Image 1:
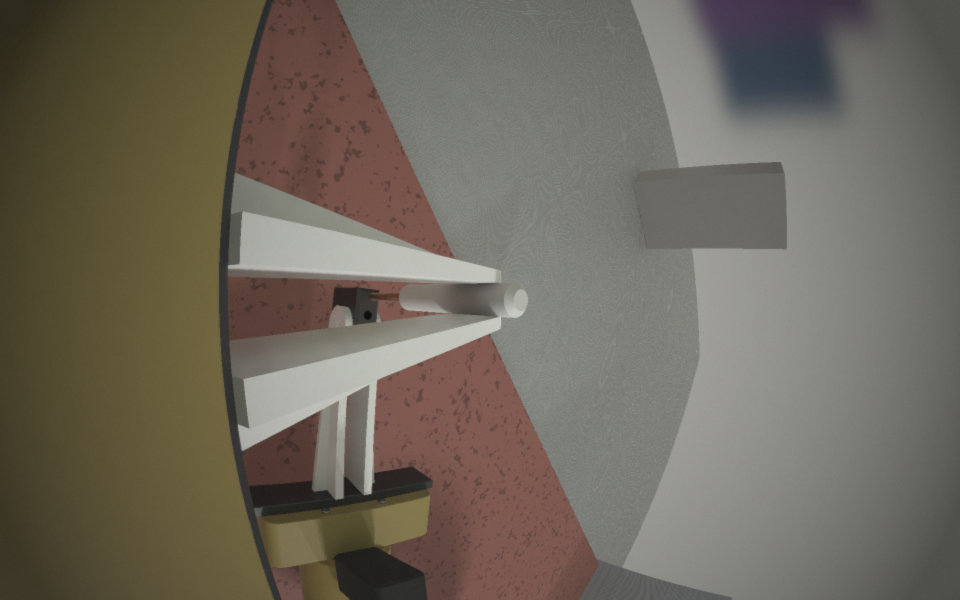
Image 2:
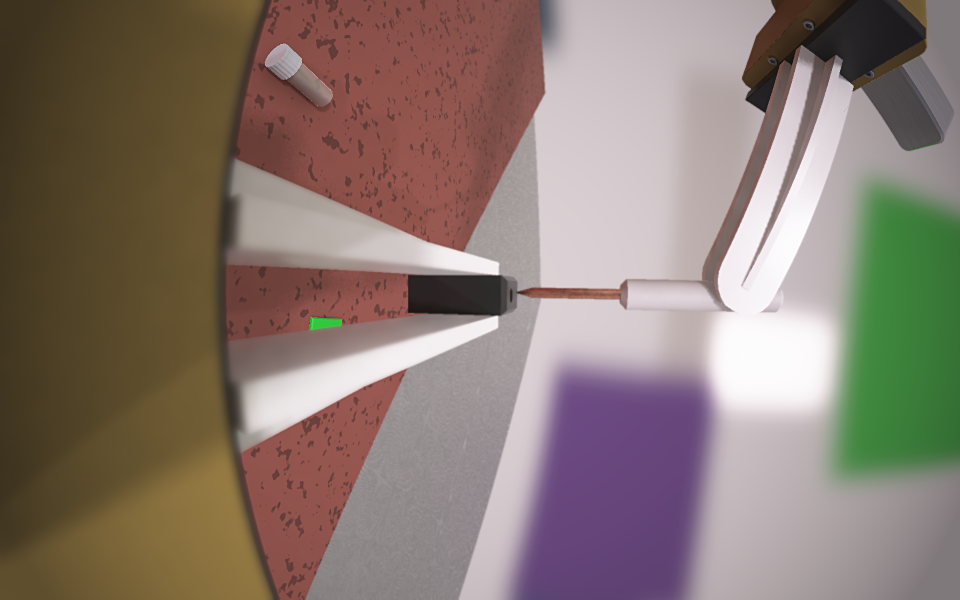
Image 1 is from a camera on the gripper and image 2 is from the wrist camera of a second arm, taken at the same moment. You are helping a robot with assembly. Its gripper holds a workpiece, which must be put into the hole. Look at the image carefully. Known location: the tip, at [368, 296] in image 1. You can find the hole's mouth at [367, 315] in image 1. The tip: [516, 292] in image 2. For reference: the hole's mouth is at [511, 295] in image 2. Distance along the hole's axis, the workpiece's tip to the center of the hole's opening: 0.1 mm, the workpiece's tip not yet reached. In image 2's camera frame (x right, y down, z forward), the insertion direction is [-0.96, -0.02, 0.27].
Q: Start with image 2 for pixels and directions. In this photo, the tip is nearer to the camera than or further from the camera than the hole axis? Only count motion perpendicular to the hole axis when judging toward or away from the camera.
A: further
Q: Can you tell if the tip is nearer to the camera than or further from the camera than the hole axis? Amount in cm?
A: further, 0.90 cm
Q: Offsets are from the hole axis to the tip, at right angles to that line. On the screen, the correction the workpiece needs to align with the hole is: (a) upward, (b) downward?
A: (b) downward
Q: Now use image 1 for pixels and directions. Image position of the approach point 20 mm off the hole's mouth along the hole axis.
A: [388, 317]
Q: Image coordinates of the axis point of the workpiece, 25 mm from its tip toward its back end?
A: [394, 297]
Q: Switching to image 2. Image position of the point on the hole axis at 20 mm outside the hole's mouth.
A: [573, 296]
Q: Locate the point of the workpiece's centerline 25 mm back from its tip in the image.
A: [589, 293]
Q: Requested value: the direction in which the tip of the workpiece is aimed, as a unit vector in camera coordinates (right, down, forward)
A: [-0.96, -0.02, 0.27]
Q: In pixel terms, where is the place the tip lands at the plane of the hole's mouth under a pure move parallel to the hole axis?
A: [516, 292]
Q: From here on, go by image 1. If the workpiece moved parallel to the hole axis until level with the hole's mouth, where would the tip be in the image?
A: [368, 296]
